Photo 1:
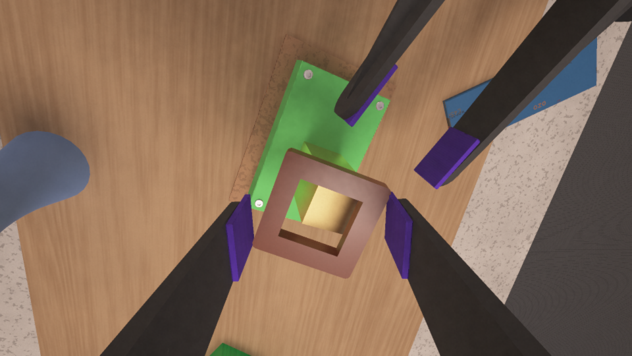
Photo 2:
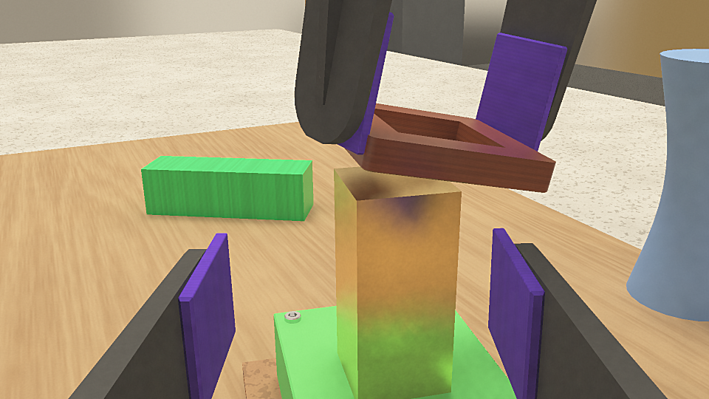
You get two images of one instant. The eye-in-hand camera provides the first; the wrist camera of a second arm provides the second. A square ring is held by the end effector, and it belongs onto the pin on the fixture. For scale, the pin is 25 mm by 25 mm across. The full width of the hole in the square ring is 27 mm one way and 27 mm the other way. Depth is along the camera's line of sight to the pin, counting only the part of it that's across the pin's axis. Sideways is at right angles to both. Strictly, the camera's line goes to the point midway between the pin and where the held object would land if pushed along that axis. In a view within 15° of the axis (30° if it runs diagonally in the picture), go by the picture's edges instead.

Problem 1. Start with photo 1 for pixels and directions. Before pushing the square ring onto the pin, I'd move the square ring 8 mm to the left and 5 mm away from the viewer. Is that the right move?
Not yet. That move goes the wrong way. Tilt the square ring's tail end 7.9 degrees to the right and 8.7 degrees away from the viewer, pivoting on its leading end. Shift the square ring 8 mm to the right and 5 mm away from the viewer. Then slide it straight on.

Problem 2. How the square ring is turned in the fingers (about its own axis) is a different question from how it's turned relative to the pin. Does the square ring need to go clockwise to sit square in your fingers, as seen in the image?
No

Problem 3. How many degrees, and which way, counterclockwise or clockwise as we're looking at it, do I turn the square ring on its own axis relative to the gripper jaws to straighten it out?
22.6 degrees counterclockwise
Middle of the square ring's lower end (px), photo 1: [319, 212]
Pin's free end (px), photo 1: [337, 207]
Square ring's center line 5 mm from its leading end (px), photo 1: [319, 217]
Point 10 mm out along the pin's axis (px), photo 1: [342, 218]
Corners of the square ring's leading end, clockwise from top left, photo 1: [288, 145], [388, 184], [346, 270], [254, 238]
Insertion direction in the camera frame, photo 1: [-0.18, -0.38, 0.91]
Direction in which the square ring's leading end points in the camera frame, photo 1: [0.00, -0.30, 0.95]
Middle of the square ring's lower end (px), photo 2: [425, 154]
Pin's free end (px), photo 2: [394, 179]
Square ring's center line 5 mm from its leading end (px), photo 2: [430, 135]
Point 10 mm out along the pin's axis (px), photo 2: [394, 139]
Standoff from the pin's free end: 5 mm
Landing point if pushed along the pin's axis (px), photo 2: [424, 173]
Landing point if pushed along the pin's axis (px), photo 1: [317, 207]
